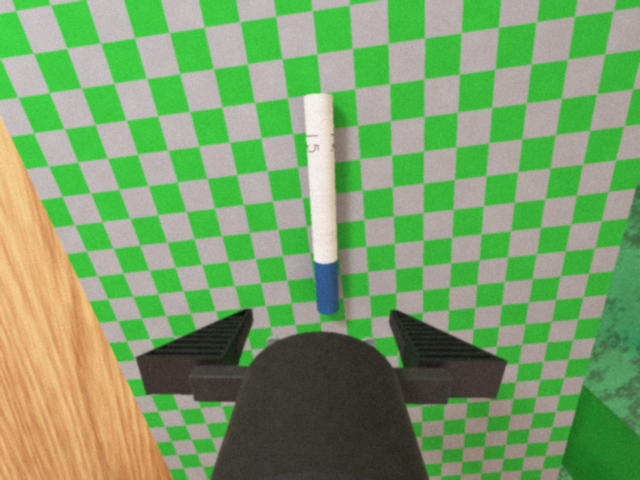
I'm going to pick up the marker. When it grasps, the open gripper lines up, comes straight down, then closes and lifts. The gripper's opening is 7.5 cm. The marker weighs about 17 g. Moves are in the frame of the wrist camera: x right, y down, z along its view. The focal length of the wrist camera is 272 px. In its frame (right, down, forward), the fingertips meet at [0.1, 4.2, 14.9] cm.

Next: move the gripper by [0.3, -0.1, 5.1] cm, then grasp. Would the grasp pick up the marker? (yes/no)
yes

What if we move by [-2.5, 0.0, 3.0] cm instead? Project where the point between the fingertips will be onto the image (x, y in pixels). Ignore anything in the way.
[283, 302]

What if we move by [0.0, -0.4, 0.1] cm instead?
[321, 307]
